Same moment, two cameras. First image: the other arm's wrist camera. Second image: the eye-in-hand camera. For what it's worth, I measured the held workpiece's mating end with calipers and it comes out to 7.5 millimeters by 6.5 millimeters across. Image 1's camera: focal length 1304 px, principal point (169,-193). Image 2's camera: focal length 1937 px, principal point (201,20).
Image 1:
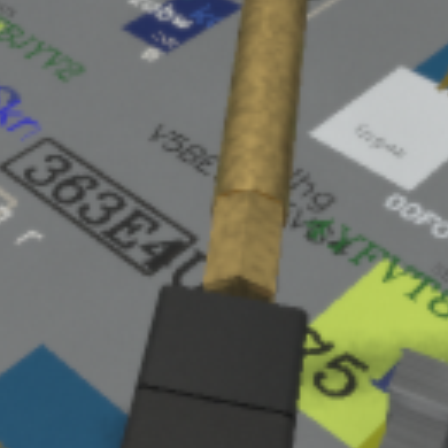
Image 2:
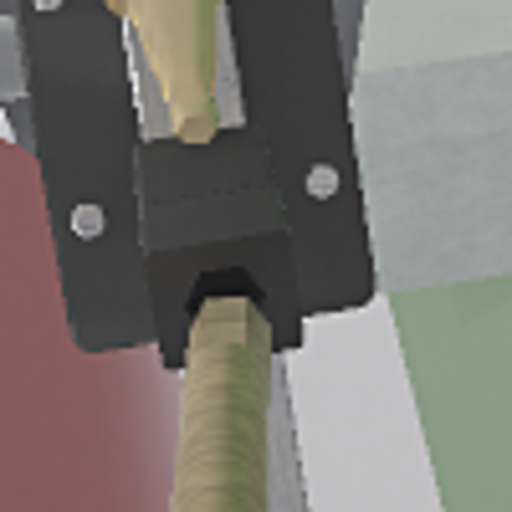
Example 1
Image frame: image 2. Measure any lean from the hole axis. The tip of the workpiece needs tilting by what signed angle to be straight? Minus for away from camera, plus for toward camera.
+2.6°

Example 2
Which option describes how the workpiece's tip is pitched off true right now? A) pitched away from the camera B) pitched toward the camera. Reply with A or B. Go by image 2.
A

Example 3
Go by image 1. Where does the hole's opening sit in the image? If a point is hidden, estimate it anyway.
(229,351)

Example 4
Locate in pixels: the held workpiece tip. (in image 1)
(238,305)

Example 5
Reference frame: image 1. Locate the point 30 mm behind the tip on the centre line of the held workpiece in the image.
(267,64)

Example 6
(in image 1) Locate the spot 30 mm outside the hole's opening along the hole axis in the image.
(272,119)

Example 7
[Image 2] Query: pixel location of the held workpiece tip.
(230,327)

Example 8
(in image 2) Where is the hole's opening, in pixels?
(225,301)

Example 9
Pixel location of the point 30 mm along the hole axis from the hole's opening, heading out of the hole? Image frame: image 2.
(257,480)

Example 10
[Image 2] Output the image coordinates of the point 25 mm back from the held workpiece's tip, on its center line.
(222,473)

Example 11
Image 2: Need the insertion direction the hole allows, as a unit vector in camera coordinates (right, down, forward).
[-0.07, -0.34, 0.94]

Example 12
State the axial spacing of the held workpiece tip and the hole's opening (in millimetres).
5.1 mm

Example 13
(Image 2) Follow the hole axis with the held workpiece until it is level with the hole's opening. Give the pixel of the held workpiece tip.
(225,301)

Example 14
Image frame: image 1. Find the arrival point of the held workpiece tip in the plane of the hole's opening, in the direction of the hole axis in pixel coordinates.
(229,351)
